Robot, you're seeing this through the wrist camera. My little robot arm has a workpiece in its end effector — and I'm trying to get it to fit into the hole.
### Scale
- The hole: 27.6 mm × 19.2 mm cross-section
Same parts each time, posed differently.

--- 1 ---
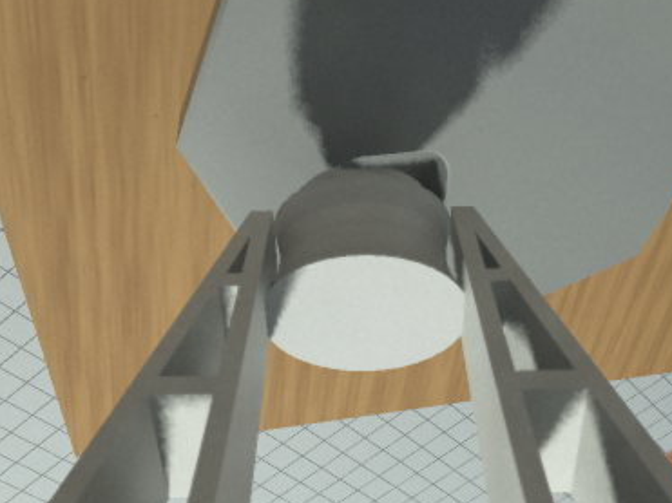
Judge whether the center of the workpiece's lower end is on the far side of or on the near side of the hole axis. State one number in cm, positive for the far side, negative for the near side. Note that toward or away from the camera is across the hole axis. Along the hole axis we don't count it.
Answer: -0.71

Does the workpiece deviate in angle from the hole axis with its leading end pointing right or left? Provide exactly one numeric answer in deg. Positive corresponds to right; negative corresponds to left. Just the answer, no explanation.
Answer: 8

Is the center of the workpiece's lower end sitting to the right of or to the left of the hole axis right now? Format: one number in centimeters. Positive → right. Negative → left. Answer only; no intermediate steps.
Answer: -0.69

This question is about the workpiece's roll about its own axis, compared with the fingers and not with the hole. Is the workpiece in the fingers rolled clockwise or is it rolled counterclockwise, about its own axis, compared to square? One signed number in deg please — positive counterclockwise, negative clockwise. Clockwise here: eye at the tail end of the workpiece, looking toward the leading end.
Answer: 0

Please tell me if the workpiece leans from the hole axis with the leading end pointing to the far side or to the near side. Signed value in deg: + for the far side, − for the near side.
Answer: 4
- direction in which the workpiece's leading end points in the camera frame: [0.01, -0.45, 0.89]

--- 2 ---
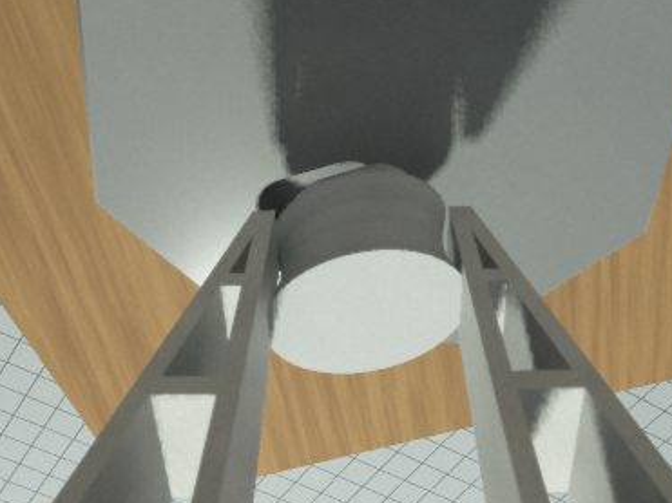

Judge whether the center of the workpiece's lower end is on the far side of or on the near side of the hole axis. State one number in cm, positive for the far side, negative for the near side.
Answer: -0.23

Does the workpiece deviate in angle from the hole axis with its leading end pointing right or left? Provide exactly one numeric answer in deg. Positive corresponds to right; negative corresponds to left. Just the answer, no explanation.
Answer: -1

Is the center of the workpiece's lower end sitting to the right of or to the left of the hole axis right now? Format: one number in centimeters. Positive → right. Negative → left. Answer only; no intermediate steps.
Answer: 0.73

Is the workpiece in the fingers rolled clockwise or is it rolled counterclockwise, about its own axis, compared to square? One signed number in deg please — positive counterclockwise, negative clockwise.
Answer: 16

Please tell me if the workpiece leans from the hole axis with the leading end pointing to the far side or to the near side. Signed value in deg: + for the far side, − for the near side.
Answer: 1
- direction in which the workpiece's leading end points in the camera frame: [-0.03, -0.44, 0.90]

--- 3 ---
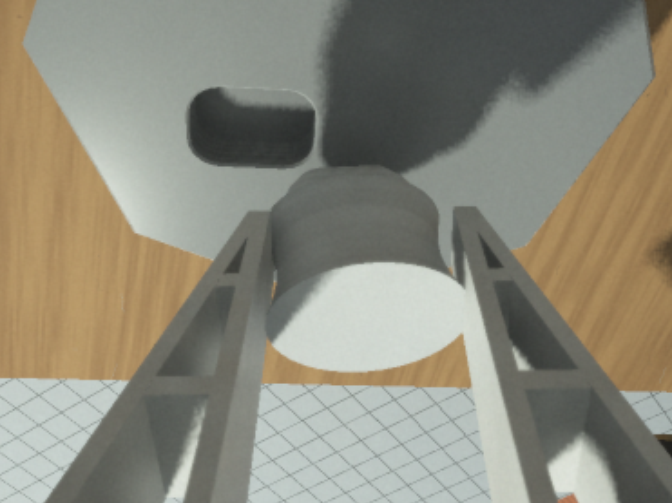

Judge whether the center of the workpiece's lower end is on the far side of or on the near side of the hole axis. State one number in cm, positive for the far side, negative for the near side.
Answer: 1.13

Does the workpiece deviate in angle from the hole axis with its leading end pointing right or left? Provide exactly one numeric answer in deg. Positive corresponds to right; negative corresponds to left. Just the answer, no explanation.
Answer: -5

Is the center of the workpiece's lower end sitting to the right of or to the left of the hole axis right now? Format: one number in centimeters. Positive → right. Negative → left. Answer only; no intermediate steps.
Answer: 2.10

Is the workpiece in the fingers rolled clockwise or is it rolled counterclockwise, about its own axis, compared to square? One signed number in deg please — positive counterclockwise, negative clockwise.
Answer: -3

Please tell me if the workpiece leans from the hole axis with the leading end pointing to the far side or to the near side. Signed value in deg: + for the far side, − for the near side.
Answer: -2
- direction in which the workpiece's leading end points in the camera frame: [-0.11, -0.50, 0.86]

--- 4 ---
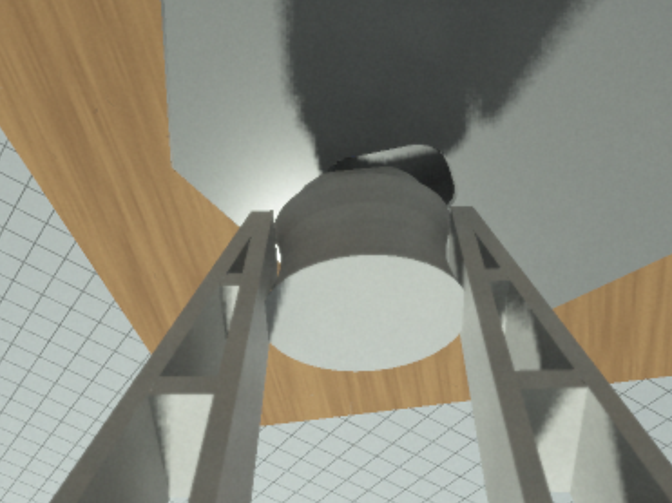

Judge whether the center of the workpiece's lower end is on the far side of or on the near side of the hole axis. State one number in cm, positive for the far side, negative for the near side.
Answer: 0.03

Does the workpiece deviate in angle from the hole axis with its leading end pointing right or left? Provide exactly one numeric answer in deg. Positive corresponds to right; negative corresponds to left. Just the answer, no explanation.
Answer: -5

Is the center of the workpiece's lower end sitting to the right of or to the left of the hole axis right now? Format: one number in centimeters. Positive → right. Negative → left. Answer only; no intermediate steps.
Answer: -0.62

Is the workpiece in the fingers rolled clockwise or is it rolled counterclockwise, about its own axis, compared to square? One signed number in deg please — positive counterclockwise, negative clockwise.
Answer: 5

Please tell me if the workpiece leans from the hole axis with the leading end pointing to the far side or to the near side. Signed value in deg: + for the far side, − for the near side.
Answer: 5
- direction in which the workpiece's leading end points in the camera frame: [0.01, -0.45, 0.89]

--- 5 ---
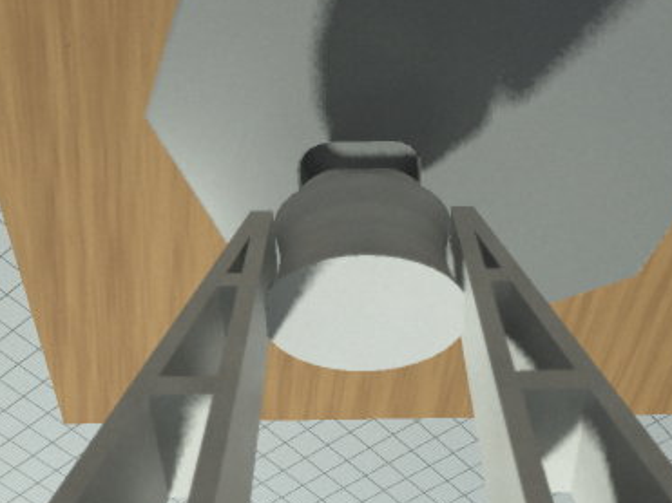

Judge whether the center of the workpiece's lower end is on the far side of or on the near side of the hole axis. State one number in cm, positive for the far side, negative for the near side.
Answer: 0.00

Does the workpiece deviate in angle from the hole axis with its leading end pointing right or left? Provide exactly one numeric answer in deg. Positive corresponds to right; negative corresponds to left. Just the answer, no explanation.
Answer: 0

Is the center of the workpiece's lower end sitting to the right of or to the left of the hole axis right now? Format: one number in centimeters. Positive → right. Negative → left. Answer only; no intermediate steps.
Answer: 0.00

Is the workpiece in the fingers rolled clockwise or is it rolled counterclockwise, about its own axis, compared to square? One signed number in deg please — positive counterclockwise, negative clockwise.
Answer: 0

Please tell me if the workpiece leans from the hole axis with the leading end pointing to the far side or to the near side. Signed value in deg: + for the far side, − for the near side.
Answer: 0
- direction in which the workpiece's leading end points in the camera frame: [0.01, -0.45, 0.89]

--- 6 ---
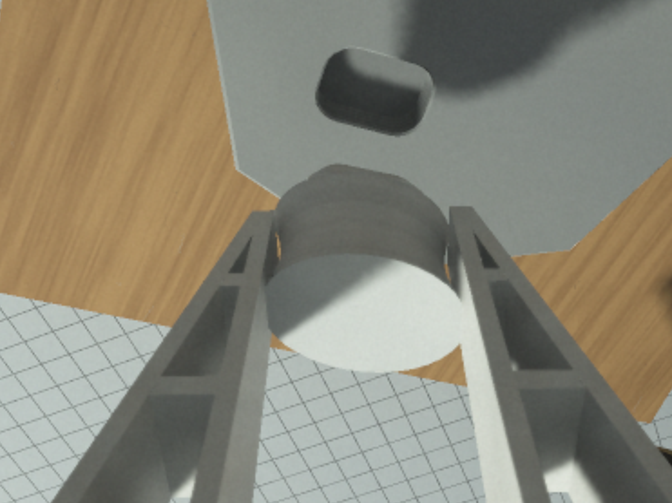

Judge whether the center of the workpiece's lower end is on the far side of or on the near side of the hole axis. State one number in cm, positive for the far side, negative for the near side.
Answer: 1.26

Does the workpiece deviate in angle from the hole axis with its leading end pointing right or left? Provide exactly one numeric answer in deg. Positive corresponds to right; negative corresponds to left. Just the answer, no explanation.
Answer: 4

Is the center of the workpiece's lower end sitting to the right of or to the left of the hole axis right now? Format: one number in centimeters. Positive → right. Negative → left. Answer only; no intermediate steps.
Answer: -0.81

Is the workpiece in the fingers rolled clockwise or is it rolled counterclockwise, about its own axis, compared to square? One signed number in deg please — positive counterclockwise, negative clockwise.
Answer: -15

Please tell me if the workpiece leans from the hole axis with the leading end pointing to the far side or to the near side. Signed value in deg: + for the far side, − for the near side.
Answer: -3
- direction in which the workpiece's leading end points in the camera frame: [0.01, -0.45, 0.89]

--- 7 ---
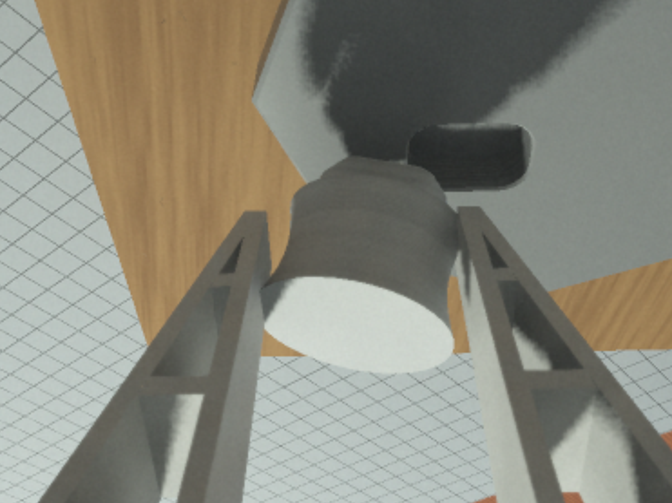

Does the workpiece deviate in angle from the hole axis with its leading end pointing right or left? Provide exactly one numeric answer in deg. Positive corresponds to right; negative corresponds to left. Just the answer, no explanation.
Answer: 12

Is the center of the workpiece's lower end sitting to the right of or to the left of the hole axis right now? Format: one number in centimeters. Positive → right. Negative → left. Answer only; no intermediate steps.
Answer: -1.92

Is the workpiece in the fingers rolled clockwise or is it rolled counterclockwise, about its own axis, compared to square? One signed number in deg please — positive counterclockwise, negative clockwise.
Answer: -3
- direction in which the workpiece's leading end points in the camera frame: [0.21, -0.61, 0.77]
